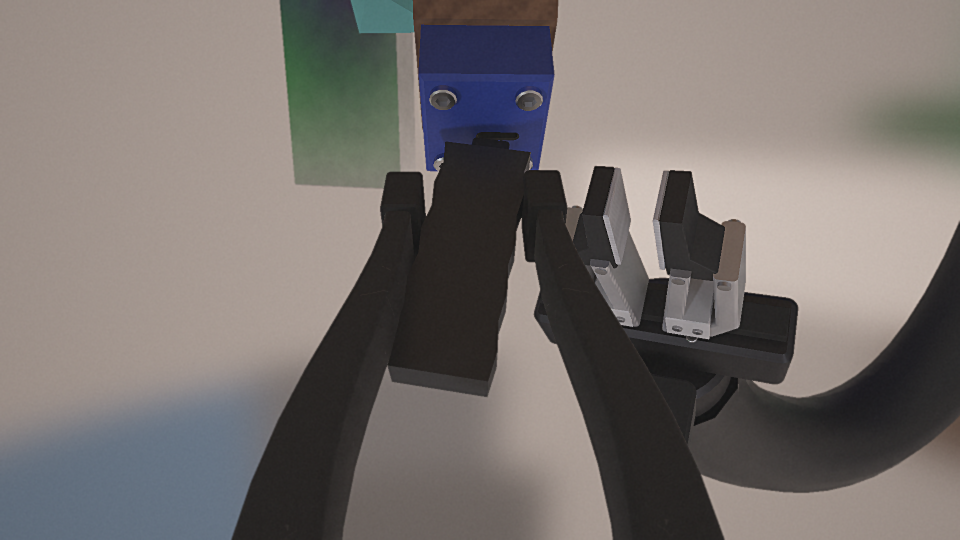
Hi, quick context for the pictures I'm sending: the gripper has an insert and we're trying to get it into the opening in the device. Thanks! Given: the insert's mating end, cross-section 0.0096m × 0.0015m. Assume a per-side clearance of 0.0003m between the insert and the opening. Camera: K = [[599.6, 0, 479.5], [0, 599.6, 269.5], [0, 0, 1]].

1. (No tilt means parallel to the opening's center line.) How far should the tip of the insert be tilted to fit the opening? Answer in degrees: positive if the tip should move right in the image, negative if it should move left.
-10°

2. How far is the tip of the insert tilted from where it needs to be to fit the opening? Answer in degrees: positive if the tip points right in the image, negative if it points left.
+10°

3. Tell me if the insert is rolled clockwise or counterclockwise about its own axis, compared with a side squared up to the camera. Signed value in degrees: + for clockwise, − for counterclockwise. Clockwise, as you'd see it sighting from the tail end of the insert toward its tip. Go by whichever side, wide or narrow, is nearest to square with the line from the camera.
-8

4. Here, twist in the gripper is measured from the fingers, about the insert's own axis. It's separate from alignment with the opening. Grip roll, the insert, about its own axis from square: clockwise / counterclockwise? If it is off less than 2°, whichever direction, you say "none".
none

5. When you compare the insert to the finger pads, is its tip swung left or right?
Right

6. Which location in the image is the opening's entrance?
(497, 136)

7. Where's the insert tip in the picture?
(491, 141)

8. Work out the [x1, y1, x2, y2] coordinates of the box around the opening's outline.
[477, 133, 517, 139]

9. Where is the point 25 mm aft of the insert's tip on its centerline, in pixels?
(474, 216)

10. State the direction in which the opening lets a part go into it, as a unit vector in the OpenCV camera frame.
[-0.01, -0.86, 0.50]

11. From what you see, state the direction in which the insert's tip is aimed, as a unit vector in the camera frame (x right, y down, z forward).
[0.17, -0.82, 0.55]

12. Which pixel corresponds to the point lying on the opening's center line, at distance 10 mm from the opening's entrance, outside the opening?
(498, 166)

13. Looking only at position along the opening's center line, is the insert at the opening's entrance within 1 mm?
Yes

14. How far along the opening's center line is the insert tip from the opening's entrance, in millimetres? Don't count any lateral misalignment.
1.0 mm

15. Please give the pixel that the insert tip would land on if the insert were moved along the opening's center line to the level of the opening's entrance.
(491, 138)

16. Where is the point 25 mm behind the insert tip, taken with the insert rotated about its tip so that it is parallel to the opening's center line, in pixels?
(493, 222)
